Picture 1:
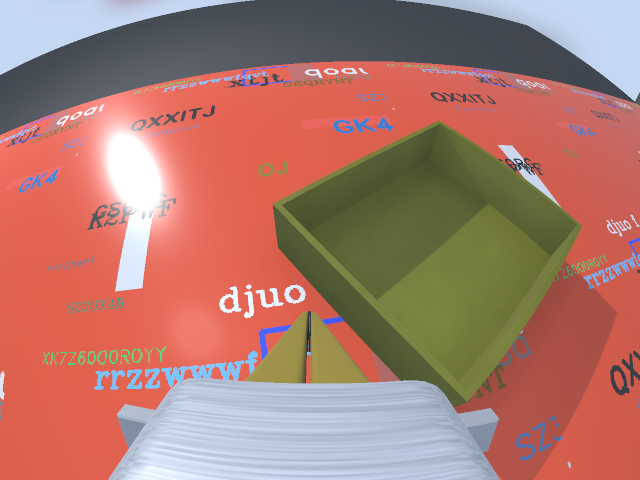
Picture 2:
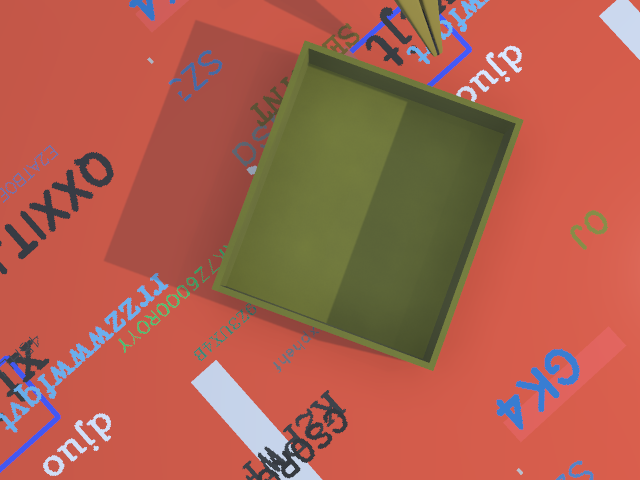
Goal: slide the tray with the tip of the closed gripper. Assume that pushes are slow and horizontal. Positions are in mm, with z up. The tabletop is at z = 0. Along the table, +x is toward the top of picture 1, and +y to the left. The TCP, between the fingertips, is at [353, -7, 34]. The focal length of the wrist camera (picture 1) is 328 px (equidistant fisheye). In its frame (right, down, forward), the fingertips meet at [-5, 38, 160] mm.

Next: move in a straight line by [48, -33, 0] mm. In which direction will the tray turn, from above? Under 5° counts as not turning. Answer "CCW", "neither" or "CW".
CW
